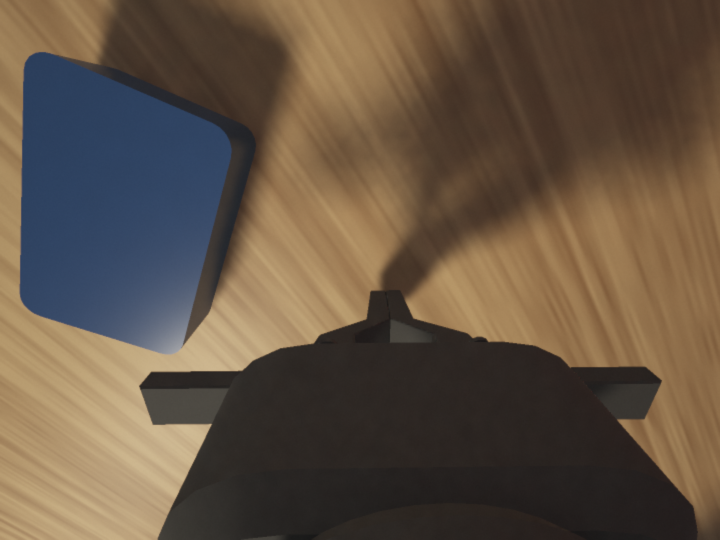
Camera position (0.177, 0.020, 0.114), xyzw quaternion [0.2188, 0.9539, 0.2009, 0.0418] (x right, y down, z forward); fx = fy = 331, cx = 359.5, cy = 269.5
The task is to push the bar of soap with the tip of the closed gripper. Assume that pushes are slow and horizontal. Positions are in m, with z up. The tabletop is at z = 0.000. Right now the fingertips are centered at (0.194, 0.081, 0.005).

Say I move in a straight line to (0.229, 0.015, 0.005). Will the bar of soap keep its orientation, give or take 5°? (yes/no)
no
